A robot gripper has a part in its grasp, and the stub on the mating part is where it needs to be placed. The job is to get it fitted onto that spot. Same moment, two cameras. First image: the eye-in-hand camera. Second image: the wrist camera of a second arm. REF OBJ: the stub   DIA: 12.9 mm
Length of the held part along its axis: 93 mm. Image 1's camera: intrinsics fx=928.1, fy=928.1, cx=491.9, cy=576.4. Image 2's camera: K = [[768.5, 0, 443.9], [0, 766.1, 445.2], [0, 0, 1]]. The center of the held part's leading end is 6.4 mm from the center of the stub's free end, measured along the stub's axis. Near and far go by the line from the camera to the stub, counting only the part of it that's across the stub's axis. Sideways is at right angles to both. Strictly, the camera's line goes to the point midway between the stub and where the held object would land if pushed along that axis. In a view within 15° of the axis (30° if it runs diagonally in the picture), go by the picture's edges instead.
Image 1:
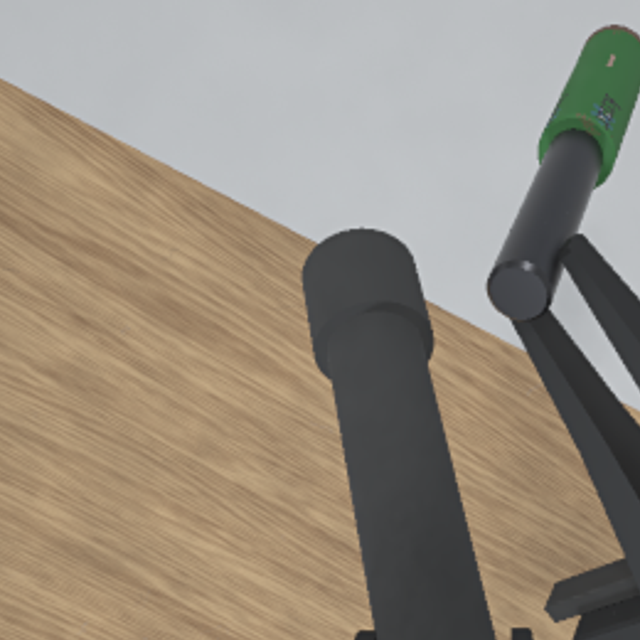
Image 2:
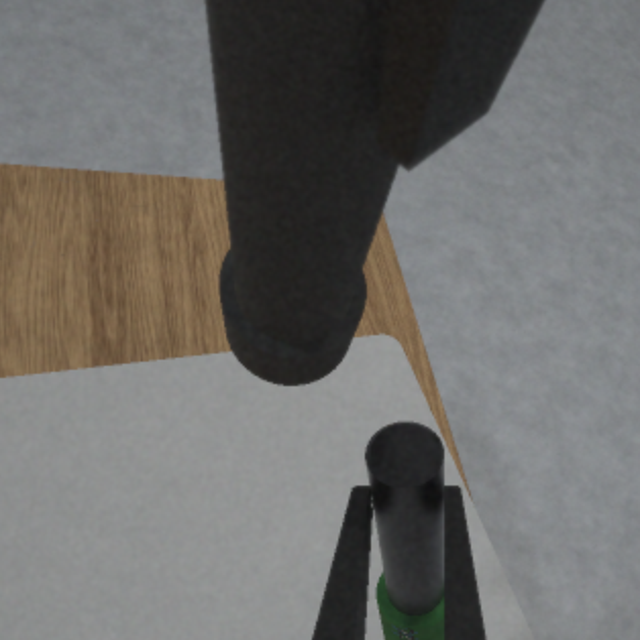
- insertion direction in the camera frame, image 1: [0.24, -0.73, 0.64]
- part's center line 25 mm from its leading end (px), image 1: (380, 373)
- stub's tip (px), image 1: (518, 294)
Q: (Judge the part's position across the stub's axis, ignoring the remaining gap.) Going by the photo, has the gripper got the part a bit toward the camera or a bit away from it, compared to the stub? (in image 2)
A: A bit away from the camera, 24.7 mm.
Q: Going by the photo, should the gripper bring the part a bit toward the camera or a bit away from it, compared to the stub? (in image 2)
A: A bit toward the camera, 24.7 mm.
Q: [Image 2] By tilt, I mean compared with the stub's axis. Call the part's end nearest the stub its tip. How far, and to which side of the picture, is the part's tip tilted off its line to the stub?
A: 8° to the left
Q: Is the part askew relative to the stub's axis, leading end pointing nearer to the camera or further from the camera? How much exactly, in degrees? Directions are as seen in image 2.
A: 27° further
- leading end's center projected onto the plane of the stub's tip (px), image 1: (370, 258)
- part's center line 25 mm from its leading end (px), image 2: (296, 272)
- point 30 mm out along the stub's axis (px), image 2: (394, 324)
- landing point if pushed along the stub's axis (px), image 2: (295, 349)
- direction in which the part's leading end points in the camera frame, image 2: [-0.23, 0.14, 0.96]
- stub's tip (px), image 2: (404, 450)
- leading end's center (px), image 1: (359, 275)
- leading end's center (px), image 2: (289, 325)
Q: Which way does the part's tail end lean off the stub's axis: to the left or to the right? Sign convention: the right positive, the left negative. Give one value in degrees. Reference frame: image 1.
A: +28
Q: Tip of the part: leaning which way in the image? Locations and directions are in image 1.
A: Left
